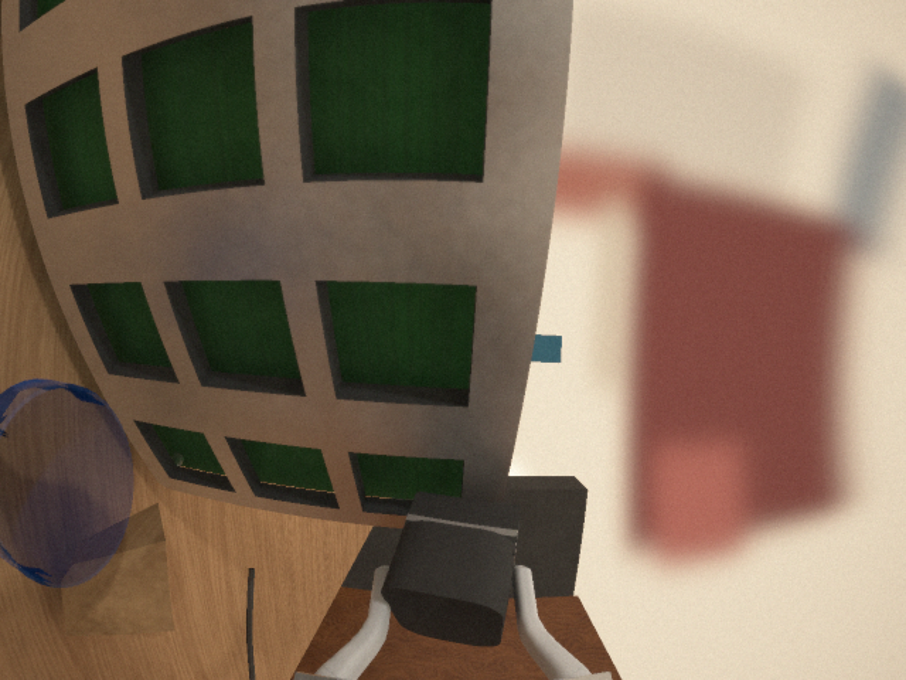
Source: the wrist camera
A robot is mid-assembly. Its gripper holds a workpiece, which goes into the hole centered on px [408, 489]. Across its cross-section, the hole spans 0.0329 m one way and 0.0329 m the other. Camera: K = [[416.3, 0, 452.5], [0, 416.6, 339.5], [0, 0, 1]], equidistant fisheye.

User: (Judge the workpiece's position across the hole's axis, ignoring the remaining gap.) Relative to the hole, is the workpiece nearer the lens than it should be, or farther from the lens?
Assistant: Farther
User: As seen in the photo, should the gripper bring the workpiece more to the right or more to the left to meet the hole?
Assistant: It should bring it more to the left.
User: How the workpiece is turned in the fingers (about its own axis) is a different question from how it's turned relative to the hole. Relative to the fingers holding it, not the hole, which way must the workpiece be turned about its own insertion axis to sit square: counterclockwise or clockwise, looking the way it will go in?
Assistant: Clockwise
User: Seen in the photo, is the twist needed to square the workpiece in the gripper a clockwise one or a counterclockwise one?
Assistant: It's a clockwise twist.
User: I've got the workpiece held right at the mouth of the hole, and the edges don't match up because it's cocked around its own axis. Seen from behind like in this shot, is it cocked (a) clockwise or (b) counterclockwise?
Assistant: b
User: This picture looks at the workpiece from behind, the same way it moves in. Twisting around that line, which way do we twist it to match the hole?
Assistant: Clockwise.
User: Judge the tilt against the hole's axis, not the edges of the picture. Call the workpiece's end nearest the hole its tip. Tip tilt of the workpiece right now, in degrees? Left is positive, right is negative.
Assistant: -11°
